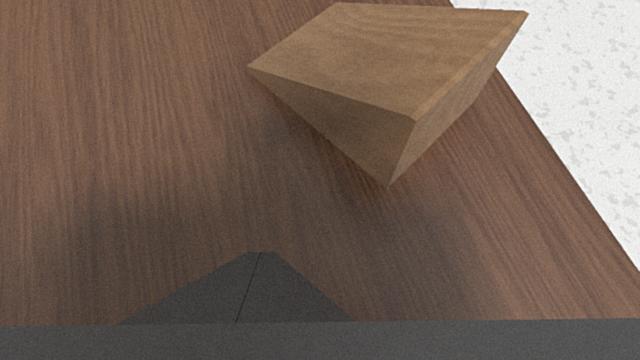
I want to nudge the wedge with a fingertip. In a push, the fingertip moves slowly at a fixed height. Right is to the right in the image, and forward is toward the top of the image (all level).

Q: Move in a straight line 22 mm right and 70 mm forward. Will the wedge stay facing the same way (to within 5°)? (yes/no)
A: no

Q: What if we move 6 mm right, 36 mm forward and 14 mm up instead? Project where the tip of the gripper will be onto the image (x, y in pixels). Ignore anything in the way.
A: [285, 113]
